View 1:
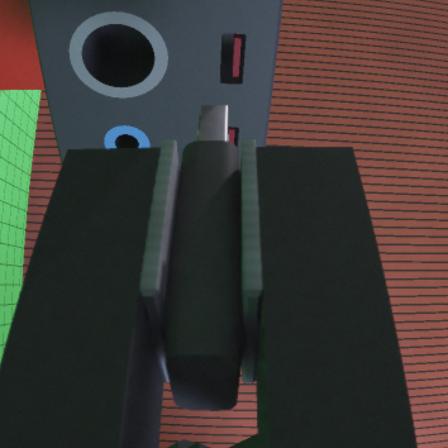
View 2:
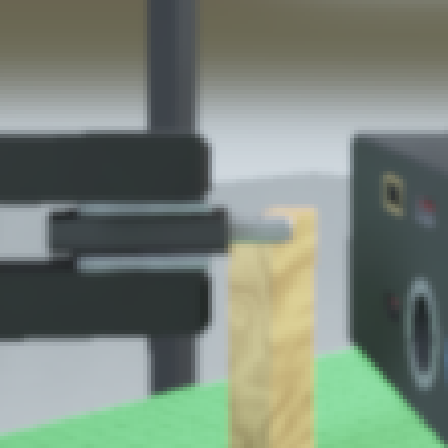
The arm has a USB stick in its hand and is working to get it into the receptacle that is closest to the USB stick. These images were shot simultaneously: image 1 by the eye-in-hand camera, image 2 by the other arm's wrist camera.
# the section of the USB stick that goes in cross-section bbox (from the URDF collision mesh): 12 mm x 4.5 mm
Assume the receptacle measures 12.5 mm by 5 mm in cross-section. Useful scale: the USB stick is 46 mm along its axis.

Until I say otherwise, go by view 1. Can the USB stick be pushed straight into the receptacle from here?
Not yet. Tilt the USB stick's rear end 3.8° away from the viewer, pivoting on its tip. Twist it 3.5° clockwise, as seen from its rear end. Move the USB stick 3.0 mm to the right and 0.9 mm away from the viewer. Then slide it straight in.

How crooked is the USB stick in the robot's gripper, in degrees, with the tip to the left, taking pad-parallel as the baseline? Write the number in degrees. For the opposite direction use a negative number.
0.0

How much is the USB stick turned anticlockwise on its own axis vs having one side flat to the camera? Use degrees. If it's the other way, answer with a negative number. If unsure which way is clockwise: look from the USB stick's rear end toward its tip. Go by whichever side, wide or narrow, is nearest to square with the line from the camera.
4.1
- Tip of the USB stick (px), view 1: (214, 134)
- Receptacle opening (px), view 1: (232, 59)
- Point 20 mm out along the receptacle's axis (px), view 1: (232, 115)
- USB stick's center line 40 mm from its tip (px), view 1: (205, 341)
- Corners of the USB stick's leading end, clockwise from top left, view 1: (199, 104), (227, 104), (228, 162), (203, 162)
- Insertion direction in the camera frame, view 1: [0.01, -0.72, 0.69]
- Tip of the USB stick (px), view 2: (289, 228)
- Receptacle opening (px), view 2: (424, 211)
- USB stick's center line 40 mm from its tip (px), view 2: (80, 231)
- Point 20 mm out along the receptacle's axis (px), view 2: (324, 212)
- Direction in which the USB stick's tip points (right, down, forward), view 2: [0.99, -0.01, 0.12]
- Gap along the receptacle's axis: 26.6 mm
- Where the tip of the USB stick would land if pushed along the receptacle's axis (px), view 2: (422, 225)
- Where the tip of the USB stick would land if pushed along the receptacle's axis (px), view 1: (218, 55)

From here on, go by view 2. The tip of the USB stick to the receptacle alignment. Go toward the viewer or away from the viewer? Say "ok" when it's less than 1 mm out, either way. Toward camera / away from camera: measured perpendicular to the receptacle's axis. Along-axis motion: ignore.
Toward

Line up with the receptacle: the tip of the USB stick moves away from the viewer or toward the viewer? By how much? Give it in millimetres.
Toward, 1.3 mm
